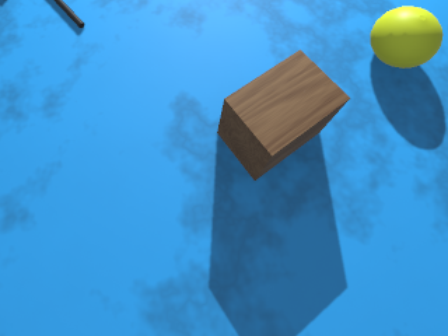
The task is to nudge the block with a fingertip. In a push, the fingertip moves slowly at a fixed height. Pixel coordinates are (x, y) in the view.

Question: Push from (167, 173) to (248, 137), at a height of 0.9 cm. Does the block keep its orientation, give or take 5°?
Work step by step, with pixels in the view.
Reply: In the view, it goes mostly right.
The center of mass is at (276, 117). Projected to the push's height, it's at (270, 128).
The push's line passes through the center of mass.
Pushing right, through the center of mass, slides it with almost no turn.
Answer: Yes
